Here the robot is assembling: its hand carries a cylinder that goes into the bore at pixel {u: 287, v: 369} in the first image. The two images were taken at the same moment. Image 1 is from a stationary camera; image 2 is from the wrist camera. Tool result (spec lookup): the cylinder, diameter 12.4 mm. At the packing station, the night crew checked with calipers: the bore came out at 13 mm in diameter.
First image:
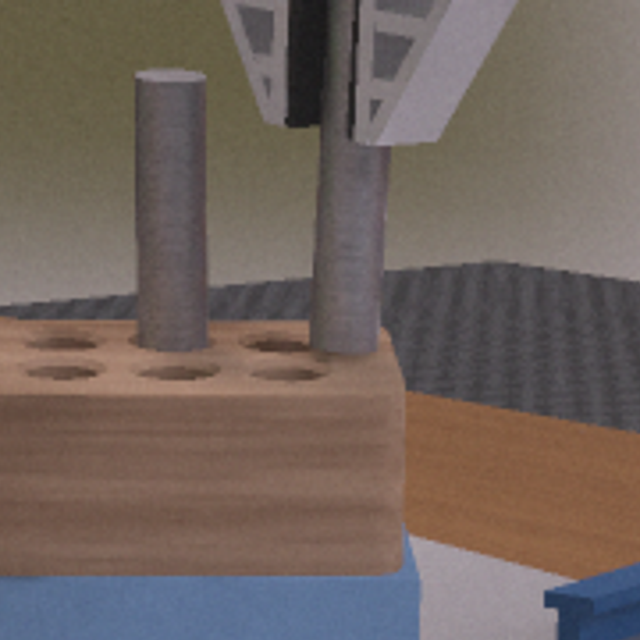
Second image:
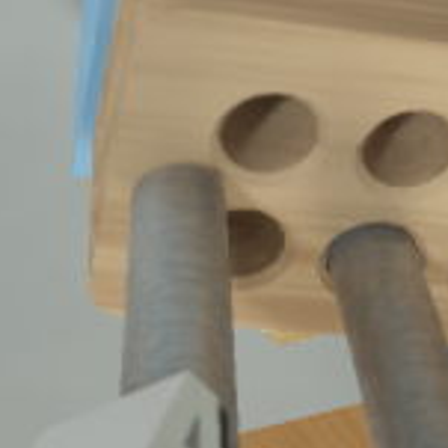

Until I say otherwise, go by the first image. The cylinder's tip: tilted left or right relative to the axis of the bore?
left
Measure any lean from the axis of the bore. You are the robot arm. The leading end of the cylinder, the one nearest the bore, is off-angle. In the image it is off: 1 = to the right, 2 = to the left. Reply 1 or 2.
2
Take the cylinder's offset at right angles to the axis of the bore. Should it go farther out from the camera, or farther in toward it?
Farther in toward the camera, 10.4 mm.
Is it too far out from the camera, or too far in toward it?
Too far out from the camera, 10.4 mm.
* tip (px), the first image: (343, 346)
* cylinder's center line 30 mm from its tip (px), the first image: (353, 176)
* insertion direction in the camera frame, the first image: [-0.05, 0.92, 0.38]
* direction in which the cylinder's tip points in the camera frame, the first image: [-0.09, 0.94, 0.33]
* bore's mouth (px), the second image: (271, 141)
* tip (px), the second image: (178, 199)
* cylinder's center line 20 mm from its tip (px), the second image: (178, 326)
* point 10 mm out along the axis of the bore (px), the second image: (282, 193)
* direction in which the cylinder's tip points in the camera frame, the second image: [-0.01, -0.51, 0.86]
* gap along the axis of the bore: 1.8 mm
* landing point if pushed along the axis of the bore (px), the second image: (177, 190)
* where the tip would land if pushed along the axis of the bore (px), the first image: (343, 356)
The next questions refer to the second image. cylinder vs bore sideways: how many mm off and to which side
13.0 mm, left
